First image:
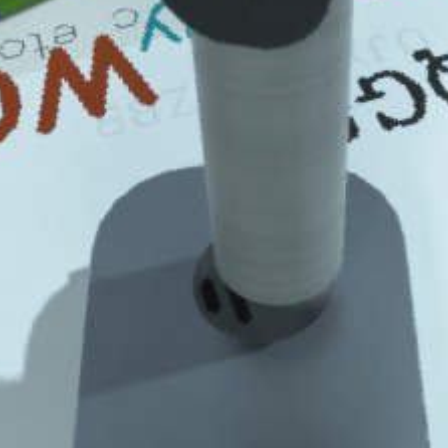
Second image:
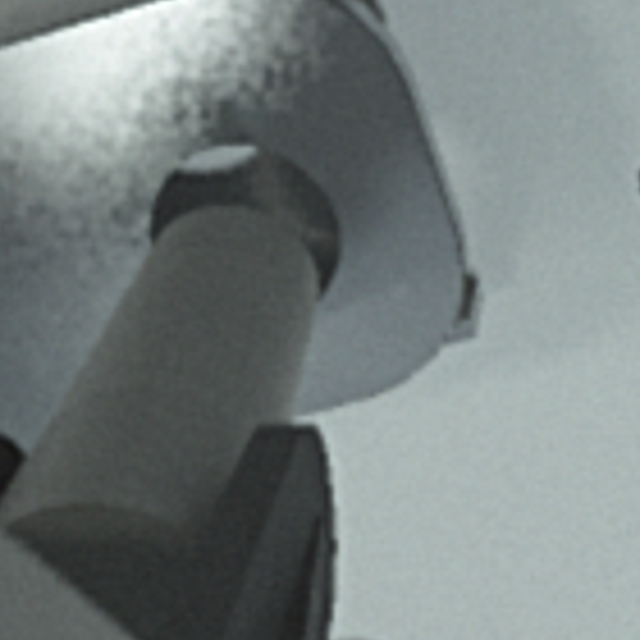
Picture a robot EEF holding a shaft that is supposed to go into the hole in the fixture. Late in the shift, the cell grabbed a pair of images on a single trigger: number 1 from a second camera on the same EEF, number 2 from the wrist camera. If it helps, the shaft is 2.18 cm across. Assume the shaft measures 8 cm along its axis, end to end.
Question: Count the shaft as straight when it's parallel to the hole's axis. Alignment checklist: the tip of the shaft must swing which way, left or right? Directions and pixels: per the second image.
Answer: right

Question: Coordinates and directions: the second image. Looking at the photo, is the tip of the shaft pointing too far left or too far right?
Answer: It's pointing too far left.

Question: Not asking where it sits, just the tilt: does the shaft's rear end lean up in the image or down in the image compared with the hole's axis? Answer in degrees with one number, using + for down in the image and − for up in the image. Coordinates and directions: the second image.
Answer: 0

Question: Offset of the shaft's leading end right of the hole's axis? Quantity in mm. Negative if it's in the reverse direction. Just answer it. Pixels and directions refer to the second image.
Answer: 0.1

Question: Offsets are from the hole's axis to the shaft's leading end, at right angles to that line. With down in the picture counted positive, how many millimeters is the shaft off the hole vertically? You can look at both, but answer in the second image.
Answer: 3.3 mm

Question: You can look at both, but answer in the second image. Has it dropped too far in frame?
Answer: Yes
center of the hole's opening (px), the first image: (262, 280)
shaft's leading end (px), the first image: (278, 252)
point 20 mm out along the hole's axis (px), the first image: (256, 215)
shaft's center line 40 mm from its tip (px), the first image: (272, 72)
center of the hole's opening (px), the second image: (245, 238)
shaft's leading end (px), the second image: (231, 287)
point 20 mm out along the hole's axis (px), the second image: (209, 289)
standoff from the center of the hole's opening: 10.0 mm
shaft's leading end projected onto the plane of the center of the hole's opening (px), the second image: (248, 262)
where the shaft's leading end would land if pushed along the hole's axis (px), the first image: (280, 283)

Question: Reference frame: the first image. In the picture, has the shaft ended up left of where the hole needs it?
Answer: No
